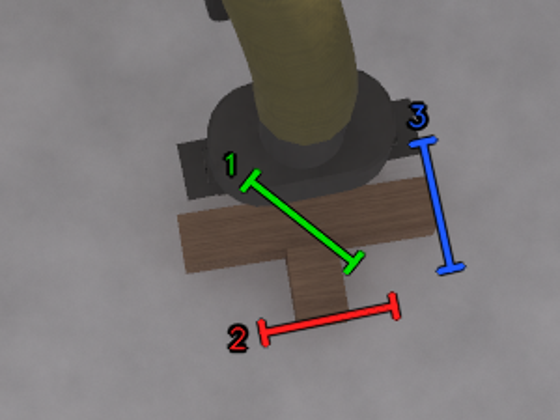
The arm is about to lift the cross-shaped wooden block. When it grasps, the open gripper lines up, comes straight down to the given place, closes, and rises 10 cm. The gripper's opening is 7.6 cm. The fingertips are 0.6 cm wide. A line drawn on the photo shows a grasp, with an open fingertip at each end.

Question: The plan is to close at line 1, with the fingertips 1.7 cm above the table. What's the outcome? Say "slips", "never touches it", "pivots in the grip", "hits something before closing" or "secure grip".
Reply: secure grip
